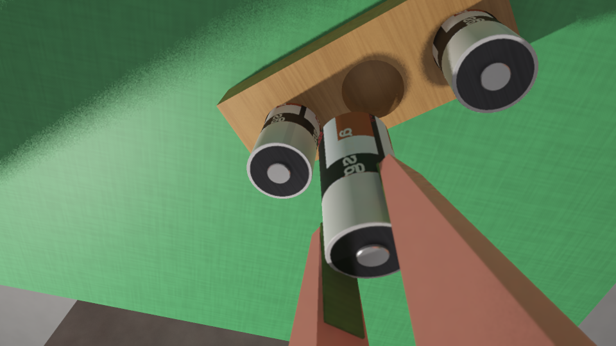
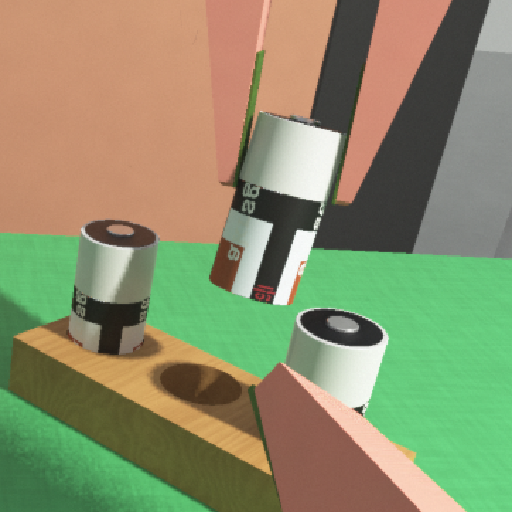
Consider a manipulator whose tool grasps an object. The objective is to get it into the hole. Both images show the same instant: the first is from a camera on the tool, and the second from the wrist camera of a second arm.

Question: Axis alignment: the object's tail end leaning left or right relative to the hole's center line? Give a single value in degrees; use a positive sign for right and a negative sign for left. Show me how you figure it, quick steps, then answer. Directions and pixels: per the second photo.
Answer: Tip at (250, 291)
50 mm back along its center line: (304, 122)
If it were straight, that would be at (287, 123)
The difference has a component of 16.7 px right
At about 3.65 px/mm, that's 16.7 / 3.65 = 4.6 mm
Its tail end leans asin(4.6 / 50) = 5° that way, so its tip points left
So: 5
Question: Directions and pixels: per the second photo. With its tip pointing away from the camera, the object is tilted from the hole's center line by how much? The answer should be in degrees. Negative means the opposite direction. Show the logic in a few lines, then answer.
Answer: If it were straight, the object would be seen about 68° from end-on
It's seen about 79° from end-on
Its tail end leans 79 - 68 = 11° away from the camera, so its tip points towards the camera
So: -11
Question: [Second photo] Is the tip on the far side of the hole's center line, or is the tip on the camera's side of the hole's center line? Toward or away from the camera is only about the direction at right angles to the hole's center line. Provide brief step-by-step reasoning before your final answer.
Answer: The second photo: tip at (250, 291), hole at (200, 383)
The first photo: tip at (353, 140), hole at (372, 90)
Let g be the gap along the axis, d the offset away from the second photo's camera, and s the offset to the right in the second photo
s ≈ 8.9 mm
In the second photo it looks 30.1 mm out along the axis: 0.88 g + 0.47 d - 0.01 s = 30.1
In the first photo it looks -8.6 mm across the axis (right is positive): 0.77 d - 0.64 s = -8.6
Solving: g = 36.3 mm, d = -3.8 mm
So: camera's side
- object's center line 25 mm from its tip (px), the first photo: (361, 189)
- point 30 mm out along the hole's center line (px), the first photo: (375, 120)
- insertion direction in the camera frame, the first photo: [0.10, -0.53, 0.84]
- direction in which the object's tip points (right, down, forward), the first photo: [-0.02, -0.68, 0.73]
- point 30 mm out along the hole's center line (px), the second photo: (218, 299)
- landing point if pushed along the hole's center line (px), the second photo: (227, 394)
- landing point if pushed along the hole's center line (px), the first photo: (353, 102)
